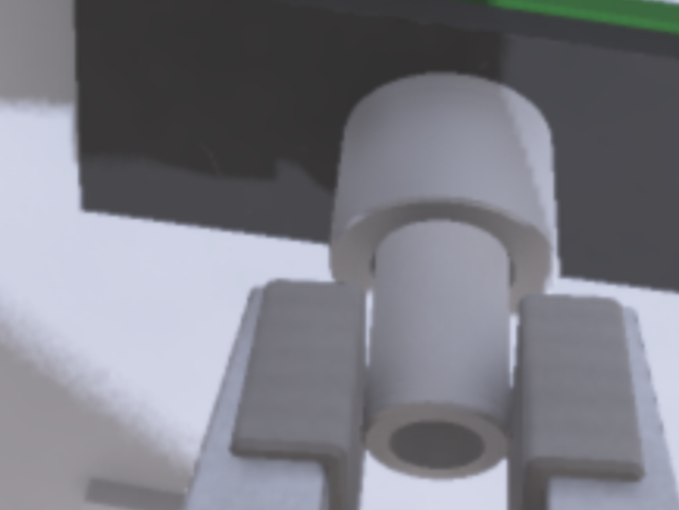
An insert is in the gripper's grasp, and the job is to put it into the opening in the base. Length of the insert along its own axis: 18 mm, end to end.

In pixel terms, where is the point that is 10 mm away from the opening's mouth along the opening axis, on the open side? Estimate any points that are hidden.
[438, 366]
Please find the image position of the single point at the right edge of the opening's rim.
[514, 275]
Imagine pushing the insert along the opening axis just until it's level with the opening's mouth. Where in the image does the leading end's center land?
[442, 251]
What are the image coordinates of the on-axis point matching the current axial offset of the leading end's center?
[442, 281]
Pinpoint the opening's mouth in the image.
[442, 271]
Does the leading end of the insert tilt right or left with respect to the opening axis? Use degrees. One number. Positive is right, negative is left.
-0.6
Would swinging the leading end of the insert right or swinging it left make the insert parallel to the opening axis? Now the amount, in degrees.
right, 0.6°
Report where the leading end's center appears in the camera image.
[441, 260]
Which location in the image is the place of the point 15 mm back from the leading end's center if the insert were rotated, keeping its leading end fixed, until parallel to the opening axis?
[435, 411]
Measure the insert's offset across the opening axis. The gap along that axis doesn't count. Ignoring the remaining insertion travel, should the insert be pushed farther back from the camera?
Yes.
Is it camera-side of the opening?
Yes.
